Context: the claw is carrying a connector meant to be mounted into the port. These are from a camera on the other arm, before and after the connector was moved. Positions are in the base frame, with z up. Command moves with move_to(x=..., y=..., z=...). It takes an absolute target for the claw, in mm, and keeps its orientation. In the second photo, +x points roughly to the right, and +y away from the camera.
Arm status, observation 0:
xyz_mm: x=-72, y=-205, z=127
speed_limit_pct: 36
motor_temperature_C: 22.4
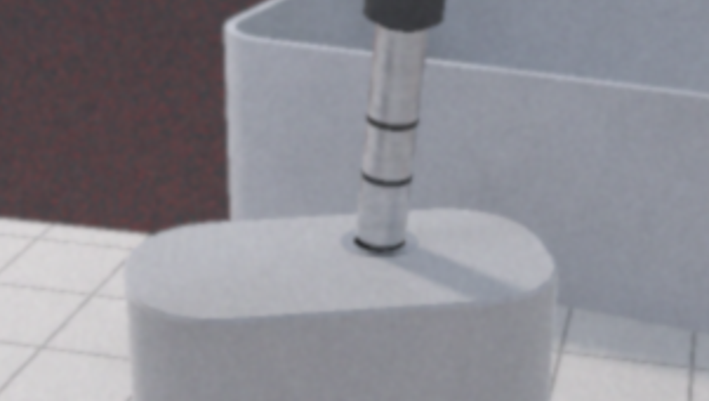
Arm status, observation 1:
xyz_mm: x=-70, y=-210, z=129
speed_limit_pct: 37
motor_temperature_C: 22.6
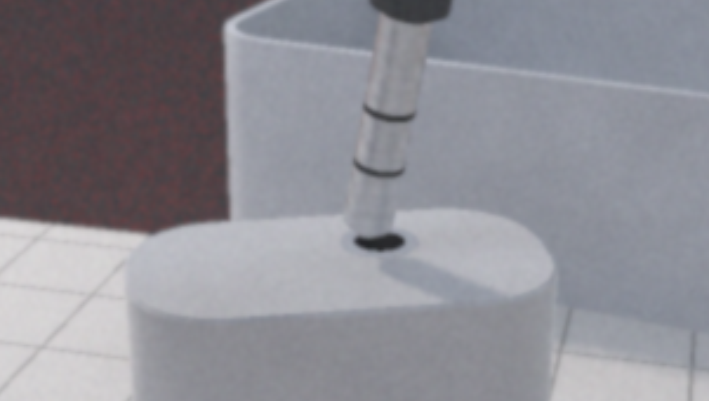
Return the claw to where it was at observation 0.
move_to(x=-72, y=-205, z=127)

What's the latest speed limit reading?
37%

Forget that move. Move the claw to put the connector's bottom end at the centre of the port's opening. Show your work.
Now at x=-70, y=-210, z=129
Move by x=2, y=3, z=-3
x: -70 + 2 = -68
y: -210 + 3 = -207
z: 129 - 3 = 126
So: move_to(x=-68, y=-207, z=126)
